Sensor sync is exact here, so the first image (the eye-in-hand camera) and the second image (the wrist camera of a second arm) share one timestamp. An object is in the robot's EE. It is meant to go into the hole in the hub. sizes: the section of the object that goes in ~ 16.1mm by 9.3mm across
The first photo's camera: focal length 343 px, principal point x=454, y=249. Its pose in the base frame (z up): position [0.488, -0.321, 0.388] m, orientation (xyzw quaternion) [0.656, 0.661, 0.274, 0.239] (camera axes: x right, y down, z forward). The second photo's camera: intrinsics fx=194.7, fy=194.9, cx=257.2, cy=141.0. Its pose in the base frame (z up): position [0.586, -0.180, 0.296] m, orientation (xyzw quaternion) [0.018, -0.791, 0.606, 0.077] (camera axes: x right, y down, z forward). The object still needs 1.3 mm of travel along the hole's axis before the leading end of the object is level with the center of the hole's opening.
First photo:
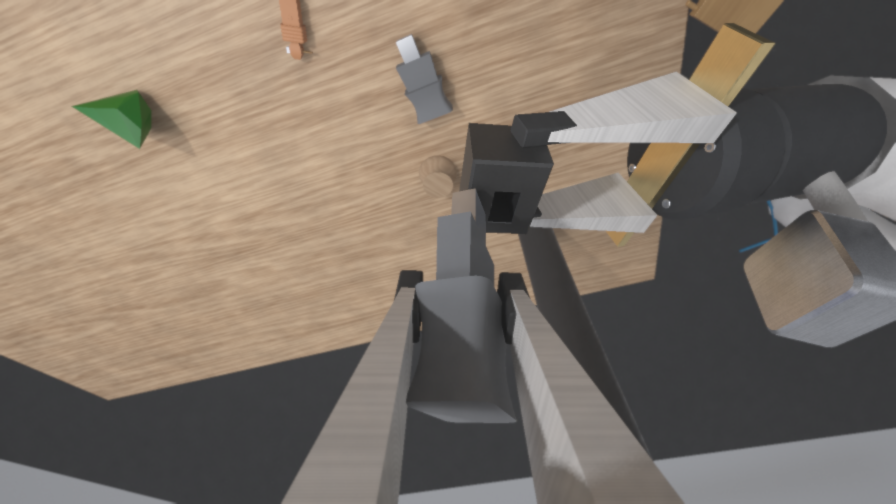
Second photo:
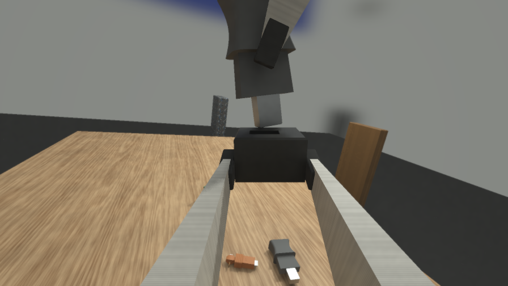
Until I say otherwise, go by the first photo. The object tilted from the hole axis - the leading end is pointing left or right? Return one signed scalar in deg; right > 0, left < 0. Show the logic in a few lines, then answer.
Leading end at x=469, y=203
50 mm back along its center line: x=467, y=321
If it were straight, that would be at x=480, y=314
The difference has a component of 14.9 px left
At about 3.14 px/mm, that's 14.9 / 3.14 = 4.7 mm
Its back end leans asin(4.7 / 50) = 5° that way, so its leading end points right
Final answer: 5
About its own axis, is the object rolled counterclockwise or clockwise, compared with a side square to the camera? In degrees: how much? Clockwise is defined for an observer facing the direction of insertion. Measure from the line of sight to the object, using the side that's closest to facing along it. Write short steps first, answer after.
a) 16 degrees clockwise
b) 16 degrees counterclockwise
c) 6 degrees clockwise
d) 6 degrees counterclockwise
Across its leading end, its midline runs from x=459, y=204 to x=480, y=201
Square to the camera, that would run from x=458, y=202 to x=480, y=203
So it's rolled about 16° counterclockwise
Final answer: b
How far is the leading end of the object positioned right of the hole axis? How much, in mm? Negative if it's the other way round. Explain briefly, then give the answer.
Leading end at x=469, y=203, hole at x=503, y=208
Gap along the axis ≈ 1.3 mm
Pushed straight in, it lands at x=469, y=200
Its miss has a component of 32.8 px left
Scale that way ≈ 2.45 px/mm
Offset = 32.8 / 2.45 = 13.4 mm
Final answer: -13.4
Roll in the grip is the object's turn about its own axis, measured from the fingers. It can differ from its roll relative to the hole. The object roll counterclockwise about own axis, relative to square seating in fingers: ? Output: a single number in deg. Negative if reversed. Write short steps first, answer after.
Across its leading end, its midline runs from x=459, y=204 to x=480, y=201
Square in the fingers, that would run from x=458, y=202 to x=480, y=203
So it's rolled about 20° counterclockwise
Final answer: 20
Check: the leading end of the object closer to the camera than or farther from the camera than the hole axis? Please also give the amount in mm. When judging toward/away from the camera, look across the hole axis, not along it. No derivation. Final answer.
closer, 7.1 mm
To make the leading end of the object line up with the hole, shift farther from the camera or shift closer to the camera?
farther
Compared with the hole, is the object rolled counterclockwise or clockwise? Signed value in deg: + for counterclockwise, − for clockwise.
23
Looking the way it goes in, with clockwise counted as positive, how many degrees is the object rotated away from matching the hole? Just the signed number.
-23
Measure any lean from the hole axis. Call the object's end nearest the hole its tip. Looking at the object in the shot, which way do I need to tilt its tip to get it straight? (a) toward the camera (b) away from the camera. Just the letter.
b
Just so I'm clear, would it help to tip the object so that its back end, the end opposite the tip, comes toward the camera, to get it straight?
Yes
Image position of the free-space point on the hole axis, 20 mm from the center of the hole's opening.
x=510, y=245
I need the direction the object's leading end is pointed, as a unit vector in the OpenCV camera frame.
[0.04, -0.84, 0.54]
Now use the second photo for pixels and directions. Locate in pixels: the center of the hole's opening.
x=264, y=132
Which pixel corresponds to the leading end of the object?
x=268, y=125
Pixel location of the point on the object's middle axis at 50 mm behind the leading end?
x=259, y=45
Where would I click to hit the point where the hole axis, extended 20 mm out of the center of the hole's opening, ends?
x=264, y=97
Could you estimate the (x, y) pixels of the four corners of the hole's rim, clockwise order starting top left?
x=250, y=130, x=277, y=130, x=279, y=134, x=249, y=134
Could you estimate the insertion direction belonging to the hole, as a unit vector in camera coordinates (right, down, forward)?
[0.00, 0.96, 0.26]
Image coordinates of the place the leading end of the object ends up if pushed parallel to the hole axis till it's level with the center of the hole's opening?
x=268, y=127
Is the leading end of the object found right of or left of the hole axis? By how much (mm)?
right, 2.6 mm
